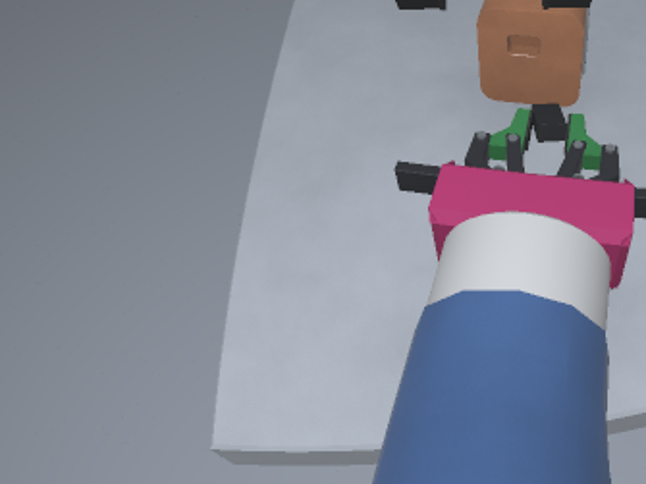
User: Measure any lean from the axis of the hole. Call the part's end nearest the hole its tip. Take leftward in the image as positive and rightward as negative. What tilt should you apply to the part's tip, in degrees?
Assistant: -13°

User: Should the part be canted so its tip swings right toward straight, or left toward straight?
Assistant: Right

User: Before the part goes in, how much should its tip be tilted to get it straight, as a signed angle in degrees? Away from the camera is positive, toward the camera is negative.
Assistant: -18°

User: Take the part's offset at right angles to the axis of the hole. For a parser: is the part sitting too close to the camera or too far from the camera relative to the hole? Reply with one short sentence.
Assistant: It is too far from the camera.

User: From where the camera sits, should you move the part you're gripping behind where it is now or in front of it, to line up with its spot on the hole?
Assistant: In front

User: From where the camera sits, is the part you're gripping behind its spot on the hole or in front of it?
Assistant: Behind

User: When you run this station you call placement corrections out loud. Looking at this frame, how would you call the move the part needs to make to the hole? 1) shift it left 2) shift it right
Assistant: 1

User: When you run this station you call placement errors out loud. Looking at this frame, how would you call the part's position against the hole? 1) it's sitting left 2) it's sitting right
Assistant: 2
